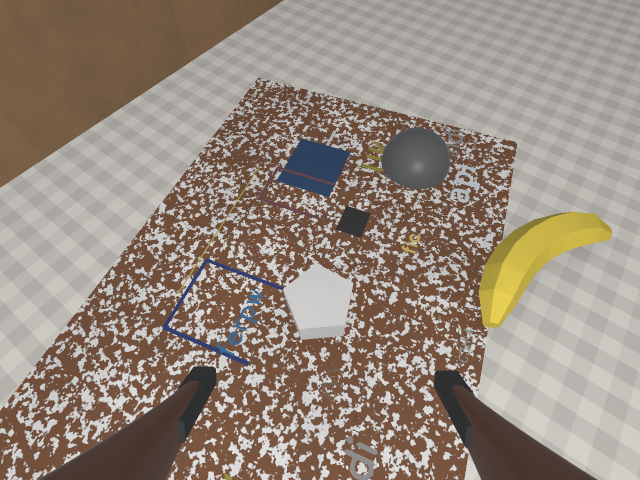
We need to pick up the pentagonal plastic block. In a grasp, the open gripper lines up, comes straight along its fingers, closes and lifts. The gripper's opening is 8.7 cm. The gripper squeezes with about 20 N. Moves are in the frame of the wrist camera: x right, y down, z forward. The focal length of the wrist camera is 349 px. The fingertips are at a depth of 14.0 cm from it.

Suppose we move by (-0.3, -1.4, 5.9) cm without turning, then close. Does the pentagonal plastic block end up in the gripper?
Yes.

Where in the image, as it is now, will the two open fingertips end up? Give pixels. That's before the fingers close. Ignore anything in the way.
(242, 310) and (394, 312)

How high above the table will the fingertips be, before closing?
1.7 cm

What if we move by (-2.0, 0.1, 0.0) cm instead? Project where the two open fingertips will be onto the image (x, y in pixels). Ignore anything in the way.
(165, 378) and (382, 381)

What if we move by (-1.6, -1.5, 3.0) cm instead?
(203, 321) and (381, 324)

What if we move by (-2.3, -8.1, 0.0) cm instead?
(160, 174) and (376, 175)

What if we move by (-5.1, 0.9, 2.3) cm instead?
(123, 375) and (309, 378)
